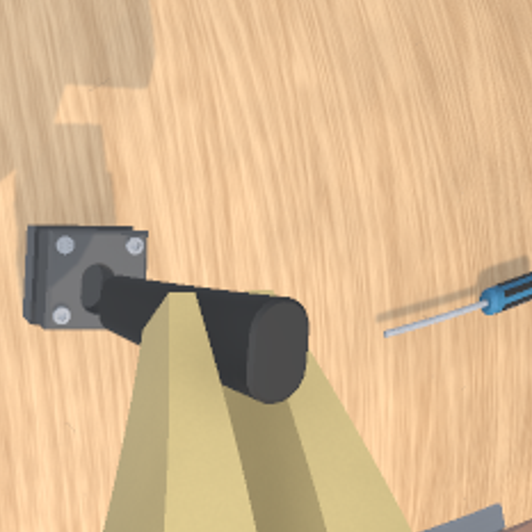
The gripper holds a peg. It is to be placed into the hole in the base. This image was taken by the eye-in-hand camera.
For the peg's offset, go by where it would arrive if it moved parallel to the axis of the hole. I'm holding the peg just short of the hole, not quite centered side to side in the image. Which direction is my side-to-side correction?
Rightward.
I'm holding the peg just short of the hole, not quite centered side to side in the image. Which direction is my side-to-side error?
Leftward.
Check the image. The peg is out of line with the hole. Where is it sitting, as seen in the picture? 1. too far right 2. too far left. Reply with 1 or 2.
2
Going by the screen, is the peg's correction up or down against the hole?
The correction is up on the screen.
